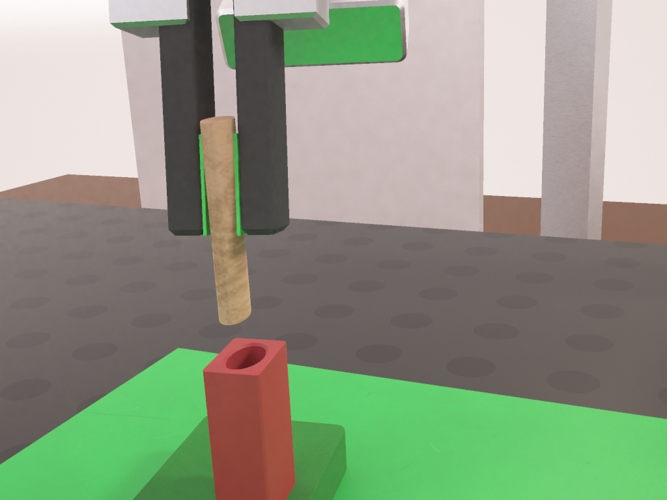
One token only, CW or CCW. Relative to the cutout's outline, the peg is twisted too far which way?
CCW

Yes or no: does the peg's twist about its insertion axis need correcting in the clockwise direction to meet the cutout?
Yes

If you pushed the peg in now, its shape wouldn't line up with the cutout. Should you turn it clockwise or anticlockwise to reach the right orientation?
Turn it clockwise.

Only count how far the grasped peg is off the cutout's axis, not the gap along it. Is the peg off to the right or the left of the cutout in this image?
The left
